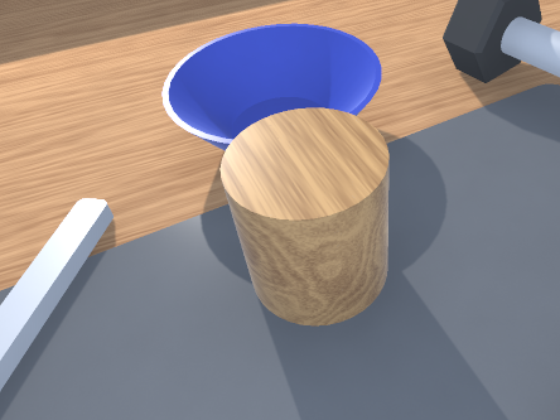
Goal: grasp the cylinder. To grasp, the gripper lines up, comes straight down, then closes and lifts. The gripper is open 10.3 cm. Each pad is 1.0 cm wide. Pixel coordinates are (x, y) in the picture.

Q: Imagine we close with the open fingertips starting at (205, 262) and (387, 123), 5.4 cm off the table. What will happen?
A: It's held firmly, and lifts cleanly.
